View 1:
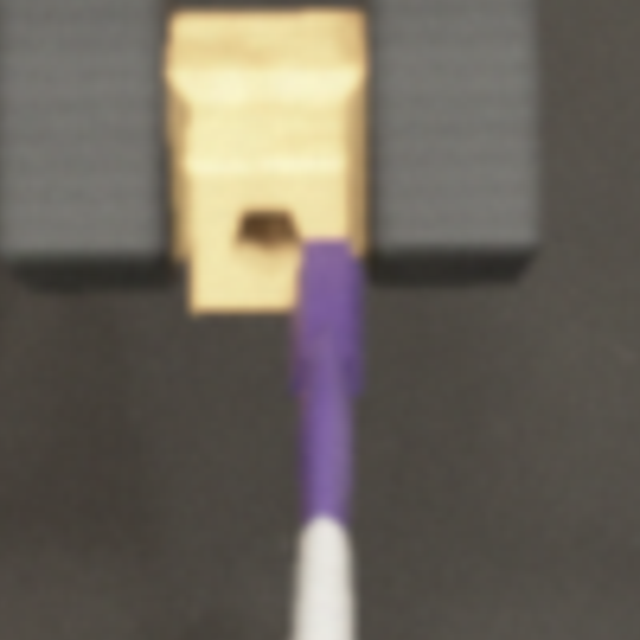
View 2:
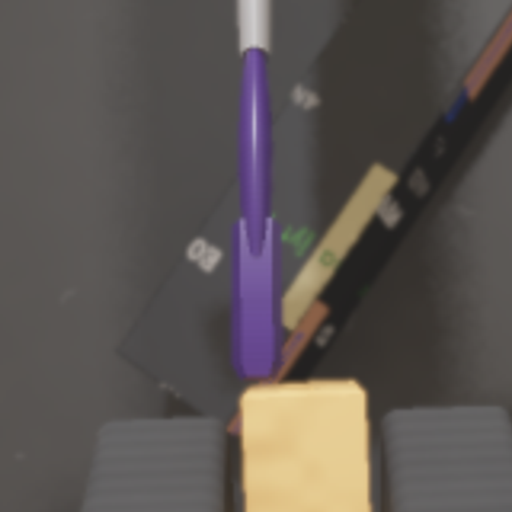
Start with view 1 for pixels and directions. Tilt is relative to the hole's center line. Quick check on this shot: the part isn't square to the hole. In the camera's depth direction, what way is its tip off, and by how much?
Toward the camera, 11°
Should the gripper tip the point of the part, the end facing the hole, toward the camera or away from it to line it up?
Away from it
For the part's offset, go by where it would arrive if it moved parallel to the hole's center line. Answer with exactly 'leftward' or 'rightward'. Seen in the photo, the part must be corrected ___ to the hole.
leftward
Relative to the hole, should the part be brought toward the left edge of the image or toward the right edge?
It should be brought toward the left edge.
